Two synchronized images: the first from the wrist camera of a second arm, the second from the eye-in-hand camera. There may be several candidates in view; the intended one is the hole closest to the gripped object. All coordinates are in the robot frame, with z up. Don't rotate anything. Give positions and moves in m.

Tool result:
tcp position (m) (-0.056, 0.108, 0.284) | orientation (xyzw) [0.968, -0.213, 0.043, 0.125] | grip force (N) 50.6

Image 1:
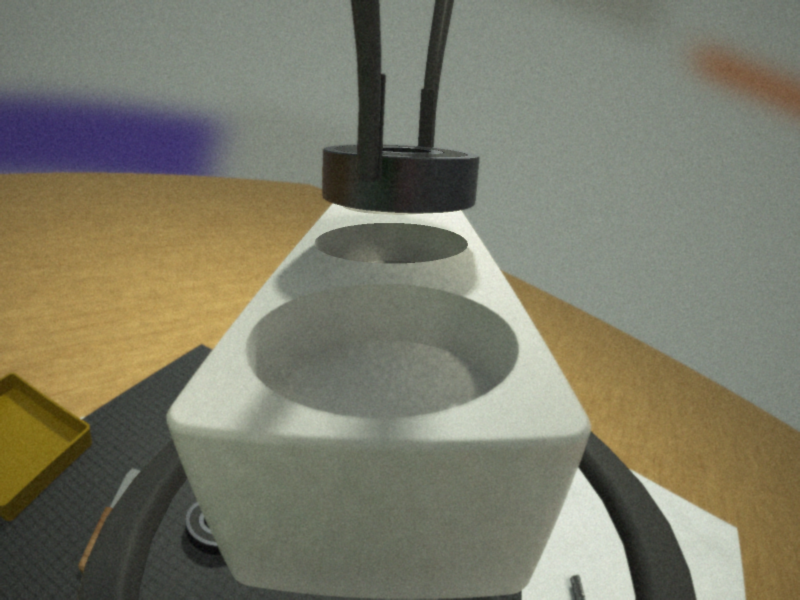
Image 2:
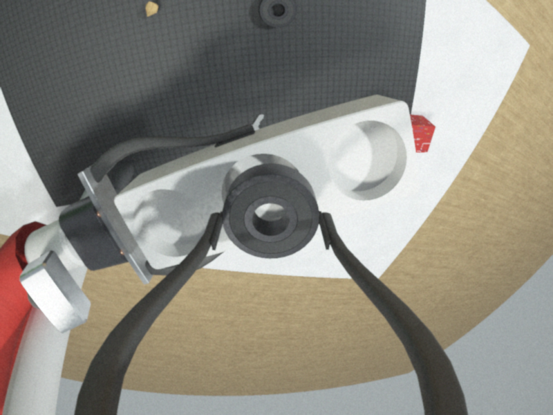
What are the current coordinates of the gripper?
(-0.056, 0.108, 0.284)
